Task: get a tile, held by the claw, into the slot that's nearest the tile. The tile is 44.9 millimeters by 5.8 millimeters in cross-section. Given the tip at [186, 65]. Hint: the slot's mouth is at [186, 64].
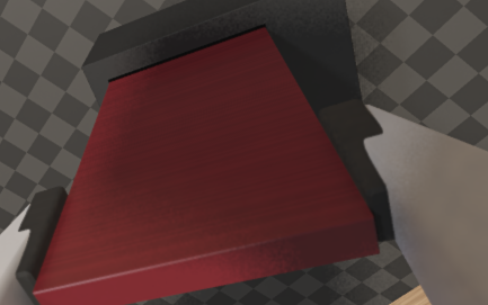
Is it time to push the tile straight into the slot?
Yes. It's lined up and straight, so slide it straight in.
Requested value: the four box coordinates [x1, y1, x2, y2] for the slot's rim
[107, 23, 271, 100]
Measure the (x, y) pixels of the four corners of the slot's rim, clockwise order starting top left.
[107, 79], [265, 23], [271, 47], [116, 100]
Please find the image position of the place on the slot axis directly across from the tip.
[186, 65]
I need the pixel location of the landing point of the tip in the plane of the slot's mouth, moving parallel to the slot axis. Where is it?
[186, 63]
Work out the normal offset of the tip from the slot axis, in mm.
0.1 mm
